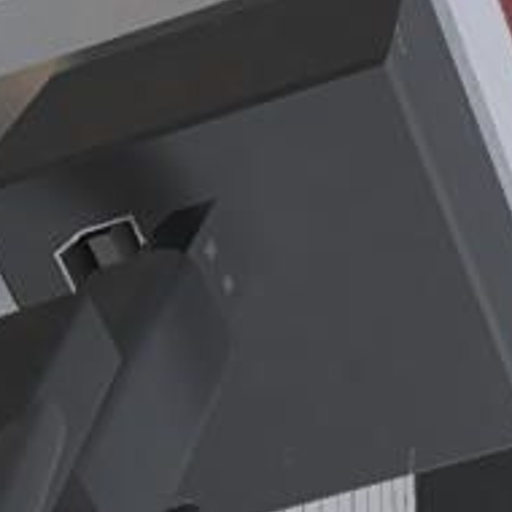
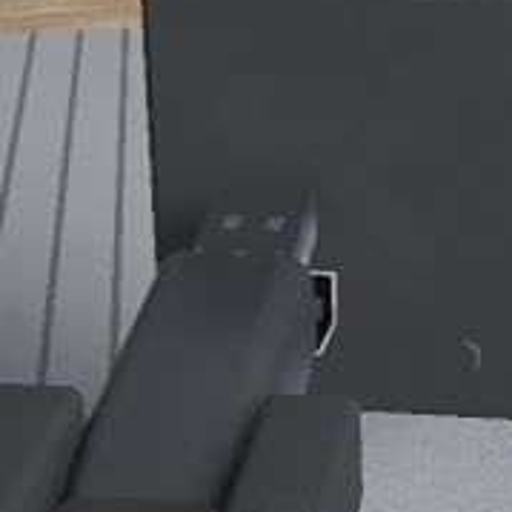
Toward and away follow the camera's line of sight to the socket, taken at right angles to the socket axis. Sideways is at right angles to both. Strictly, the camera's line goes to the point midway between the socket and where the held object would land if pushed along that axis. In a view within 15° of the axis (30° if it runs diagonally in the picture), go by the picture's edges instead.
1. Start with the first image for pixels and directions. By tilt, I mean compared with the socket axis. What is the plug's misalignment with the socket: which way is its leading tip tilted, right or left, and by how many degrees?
Right, 3 degrees

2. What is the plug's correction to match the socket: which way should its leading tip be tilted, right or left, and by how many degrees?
Left, 3 degrees

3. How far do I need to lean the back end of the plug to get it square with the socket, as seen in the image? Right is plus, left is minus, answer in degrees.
3°

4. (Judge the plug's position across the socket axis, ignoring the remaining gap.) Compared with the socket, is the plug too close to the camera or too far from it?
Too close

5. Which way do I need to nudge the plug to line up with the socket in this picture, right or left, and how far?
Left, 6.4 mm

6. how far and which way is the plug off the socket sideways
6.4 mm right

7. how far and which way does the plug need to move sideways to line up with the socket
6.4 mm left

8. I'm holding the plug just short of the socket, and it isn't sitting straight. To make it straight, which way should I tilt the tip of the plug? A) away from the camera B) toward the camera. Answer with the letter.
A

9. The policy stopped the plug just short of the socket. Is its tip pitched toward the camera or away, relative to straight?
Its tip is pitched toward the camera.

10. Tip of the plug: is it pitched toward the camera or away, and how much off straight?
Toward, 3°
